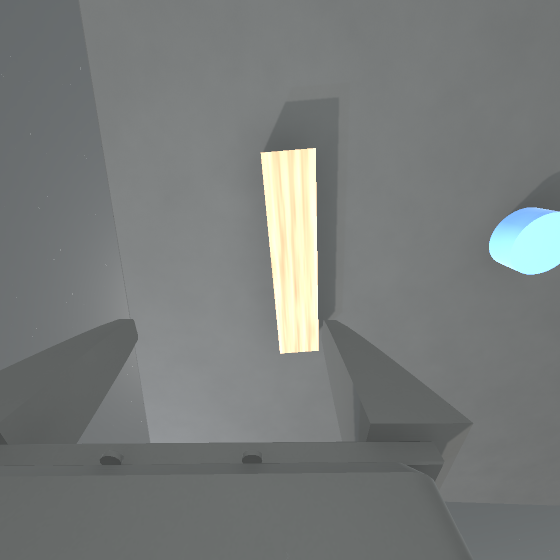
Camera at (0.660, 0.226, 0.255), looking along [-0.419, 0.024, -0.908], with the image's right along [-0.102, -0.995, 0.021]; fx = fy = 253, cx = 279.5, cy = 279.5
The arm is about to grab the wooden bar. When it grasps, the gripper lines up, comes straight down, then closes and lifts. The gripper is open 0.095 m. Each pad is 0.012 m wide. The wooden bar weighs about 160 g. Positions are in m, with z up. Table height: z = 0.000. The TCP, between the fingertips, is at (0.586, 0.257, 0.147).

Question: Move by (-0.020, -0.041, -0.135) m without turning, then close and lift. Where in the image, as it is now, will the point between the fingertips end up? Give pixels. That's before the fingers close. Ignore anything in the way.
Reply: (293, 262)

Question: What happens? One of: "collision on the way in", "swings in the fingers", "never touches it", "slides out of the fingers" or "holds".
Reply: holds
